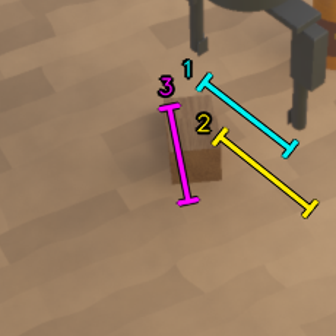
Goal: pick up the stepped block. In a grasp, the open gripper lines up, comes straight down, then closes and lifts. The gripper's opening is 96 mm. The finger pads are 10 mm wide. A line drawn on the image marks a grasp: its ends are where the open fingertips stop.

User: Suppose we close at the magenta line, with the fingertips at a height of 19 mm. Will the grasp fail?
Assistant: No.
